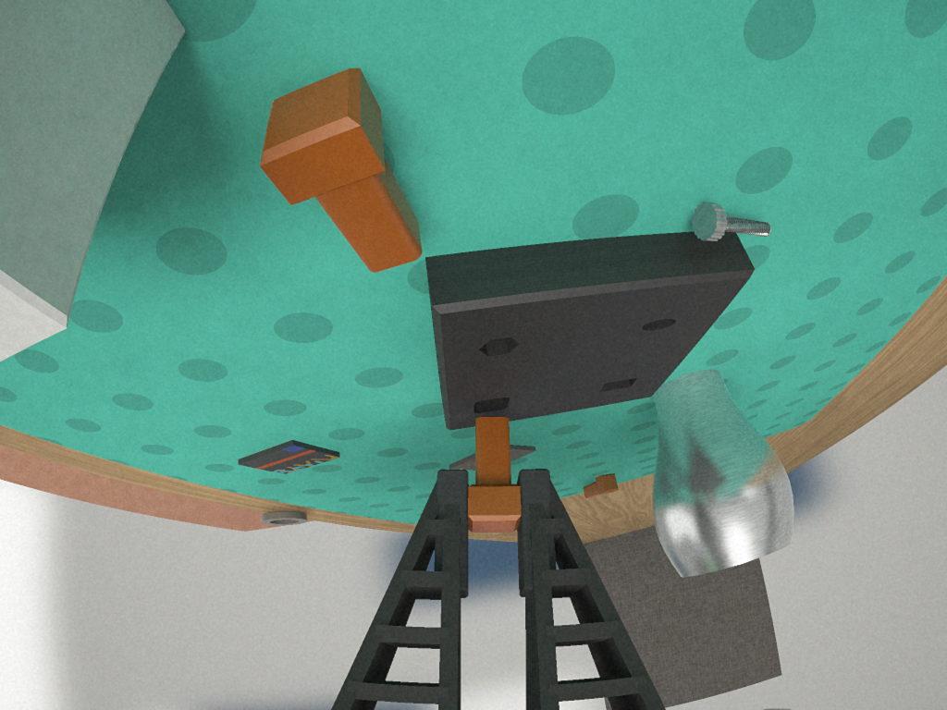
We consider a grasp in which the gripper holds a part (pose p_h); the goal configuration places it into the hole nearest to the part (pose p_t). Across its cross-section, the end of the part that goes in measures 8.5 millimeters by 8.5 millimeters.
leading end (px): [491, 423]
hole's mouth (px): [491, 405]
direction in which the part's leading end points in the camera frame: [0.00, -0.81, 0.59]
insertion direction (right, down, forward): [-0.16, -0.89, 0.43]
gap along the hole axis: 4 mm
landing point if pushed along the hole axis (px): [489, 411]
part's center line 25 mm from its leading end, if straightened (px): [509, 518]
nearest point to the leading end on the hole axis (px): [493, 418]
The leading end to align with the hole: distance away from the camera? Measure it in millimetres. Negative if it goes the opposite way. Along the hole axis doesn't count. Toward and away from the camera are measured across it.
-4
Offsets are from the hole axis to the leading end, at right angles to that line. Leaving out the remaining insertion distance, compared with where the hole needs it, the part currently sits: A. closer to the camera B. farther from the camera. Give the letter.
B
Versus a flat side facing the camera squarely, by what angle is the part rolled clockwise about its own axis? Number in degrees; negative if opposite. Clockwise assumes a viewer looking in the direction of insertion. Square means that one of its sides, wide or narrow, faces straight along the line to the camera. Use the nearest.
2
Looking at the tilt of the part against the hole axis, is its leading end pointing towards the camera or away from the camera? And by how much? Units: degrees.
away, 11°
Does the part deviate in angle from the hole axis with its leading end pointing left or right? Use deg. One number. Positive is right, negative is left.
8
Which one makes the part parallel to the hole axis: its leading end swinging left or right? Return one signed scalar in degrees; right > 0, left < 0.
-8
